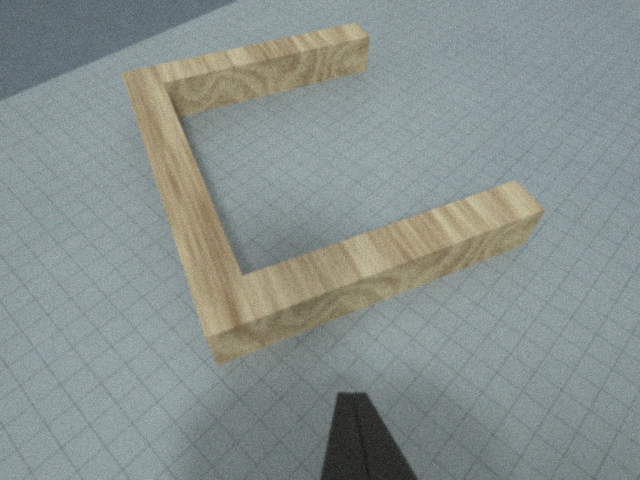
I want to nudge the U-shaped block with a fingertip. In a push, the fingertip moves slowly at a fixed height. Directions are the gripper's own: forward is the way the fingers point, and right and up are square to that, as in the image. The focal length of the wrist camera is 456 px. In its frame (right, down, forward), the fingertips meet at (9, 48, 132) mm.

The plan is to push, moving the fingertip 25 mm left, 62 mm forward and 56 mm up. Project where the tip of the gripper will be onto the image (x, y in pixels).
(279, 196)

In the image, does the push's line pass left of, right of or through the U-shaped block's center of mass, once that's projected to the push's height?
Through it

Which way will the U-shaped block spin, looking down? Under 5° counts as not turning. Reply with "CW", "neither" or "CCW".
neither
